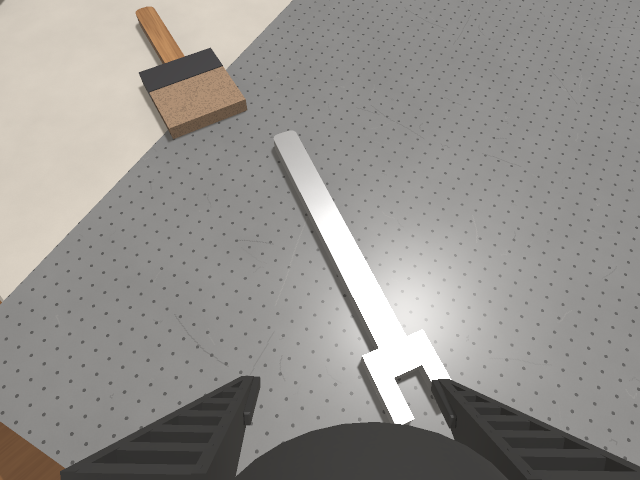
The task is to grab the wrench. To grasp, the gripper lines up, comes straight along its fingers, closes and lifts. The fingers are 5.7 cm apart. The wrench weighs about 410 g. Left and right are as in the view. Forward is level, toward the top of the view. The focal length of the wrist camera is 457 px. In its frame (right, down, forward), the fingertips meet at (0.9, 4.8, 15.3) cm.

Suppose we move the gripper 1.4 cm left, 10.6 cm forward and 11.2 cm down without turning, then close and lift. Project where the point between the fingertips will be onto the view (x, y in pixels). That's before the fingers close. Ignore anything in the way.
(310, 256)

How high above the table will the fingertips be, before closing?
0.9 cm

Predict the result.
A finger hits the wrench on the way in.
